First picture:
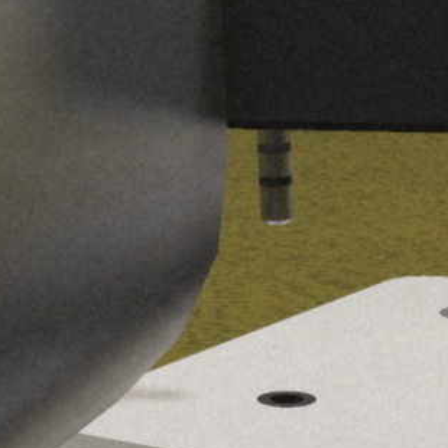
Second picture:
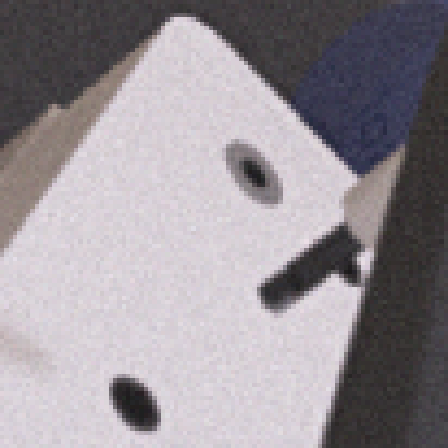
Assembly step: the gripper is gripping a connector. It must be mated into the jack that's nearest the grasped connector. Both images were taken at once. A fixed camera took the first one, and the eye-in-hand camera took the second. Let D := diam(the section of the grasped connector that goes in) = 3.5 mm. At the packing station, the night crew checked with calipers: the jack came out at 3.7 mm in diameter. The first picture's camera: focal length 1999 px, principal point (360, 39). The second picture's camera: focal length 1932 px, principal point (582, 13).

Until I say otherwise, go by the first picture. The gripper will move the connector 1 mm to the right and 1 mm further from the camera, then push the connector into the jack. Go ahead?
Not yet. Swing the connector's rear end 3.1 degrees to the right and 2.7 degrees further from the camera, pivoting on its tip. Then make that move, and guide it straight in.
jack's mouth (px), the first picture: (286, 399)
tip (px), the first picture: (277, 222)
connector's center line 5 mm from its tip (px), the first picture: (275, 176)
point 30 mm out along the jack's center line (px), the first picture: (289, 121)
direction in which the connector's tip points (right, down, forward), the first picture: [0.04, 0.99, 0.14]
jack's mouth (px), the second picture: (134, 404)
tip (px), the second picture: (268, 301)
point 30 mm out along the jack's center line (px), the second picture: (356, 236)
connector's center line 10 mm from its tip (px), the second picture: (341, 245)
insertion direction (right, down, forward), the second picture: [-0.75, 0.58, 0.32]
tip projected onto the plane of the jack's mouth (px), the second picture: (126, 408)
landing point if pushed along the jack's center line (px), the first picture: (275, 401)
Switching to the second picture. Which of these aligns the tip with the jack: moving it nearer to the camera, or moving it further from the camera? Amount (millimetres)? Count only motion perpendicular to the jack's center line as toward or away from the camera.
2 mm further
